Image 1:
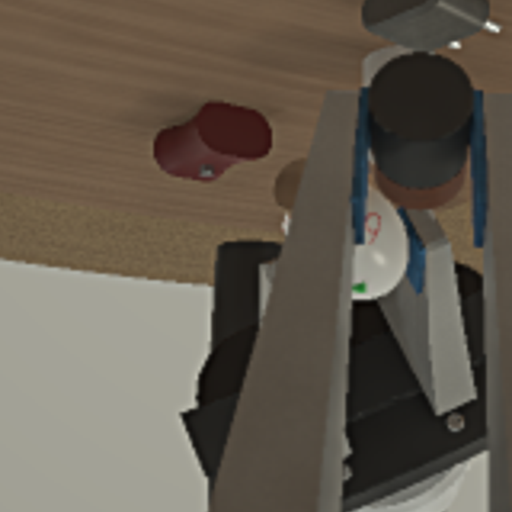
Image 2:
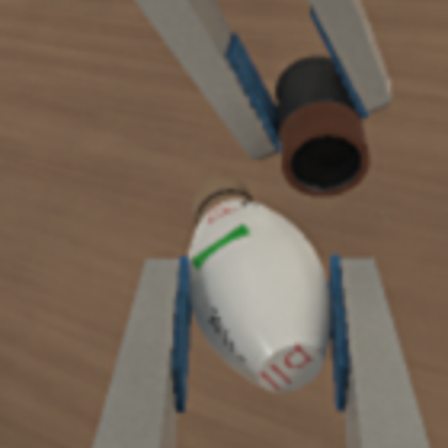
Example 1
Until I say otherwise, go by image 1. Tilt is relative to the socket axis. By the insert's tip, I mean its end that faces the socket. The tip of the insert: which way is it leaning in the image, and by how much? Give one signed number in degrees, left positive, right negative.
15°

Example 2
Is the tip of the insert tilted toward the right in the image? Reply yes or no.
no

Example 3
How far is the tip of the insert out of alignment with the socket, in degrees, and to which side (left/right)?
15 degrees, left

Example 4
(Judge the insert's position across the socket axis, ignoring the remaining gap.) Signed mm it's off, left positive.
21 mm

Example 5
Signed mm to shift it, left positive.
-21 mm

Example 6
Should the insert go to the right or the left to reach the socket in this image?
The right
